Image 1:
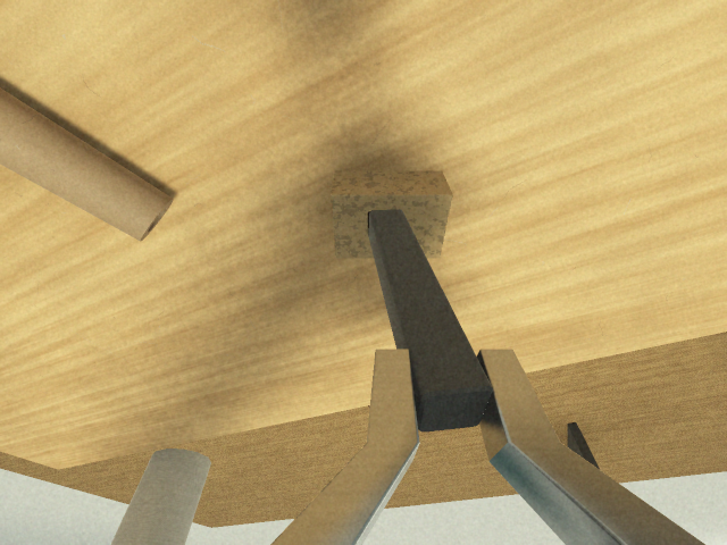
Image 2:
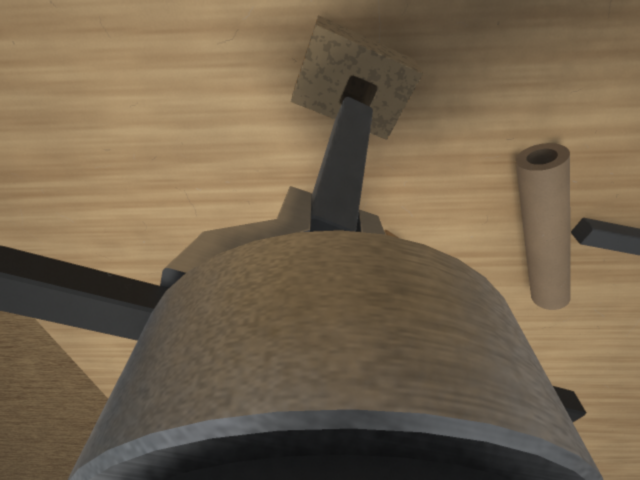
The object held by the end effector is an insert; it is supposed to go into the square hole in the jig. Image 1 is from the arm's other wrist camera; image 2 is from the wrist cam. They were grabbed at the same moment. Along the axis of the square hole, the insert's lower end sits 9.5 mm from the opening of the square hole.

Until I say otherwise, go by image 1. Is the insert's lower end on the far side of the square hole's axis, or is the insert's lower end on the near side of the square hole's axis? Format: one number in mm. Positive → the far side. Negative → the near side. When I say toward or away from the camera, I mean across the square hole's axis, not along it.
-6.0

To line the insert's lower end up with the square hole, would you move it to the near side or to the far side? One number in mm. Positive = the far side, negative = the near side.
6.0

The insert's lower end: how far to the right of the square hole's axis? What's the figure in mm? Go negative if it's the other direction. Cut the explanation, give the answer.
0.8

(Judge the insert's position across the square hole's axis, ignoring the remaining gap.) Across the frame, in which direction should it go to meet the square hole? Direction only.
left

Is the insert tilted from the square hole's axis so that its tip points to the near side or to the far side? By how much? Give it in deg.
5.0° to the far side

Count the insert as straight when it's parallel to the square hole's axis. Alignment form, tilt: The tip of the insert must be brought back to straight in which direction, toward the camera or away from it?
The tip must be brought back 5.0° toward the camera.

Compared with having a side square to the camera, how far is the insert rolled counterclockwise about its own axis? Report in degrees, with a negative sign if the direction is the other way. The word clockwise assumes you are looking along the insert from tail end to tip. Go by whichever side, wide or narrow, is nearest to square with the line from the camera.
-20.0
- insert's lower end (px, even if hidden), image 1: (385, 225)
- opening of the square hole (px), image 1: (383, 225)
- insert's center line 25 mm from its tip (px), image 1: (397, 257)
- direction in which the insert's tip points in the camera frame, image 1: [-0.11, -0.57, 0.81]
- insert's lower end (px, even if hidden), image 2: (353, 115)
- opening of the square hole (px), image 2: (358, 95)
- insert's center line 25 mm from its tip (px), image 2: (347, 142)
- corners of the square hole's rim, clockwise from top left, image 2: (350, 74), (379, 86), (365, 115), (338, 104)
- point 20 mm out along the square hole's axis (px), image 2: (360, 112)
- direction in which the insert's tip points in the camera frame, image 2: [0.16, -0.68, 0.72]
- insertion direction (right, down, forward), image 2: [0.02, -0.64, 0.77]
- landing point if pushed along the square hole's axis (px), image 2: (352, 107)
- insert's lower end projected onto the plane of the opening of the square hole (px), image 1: (384, 213)
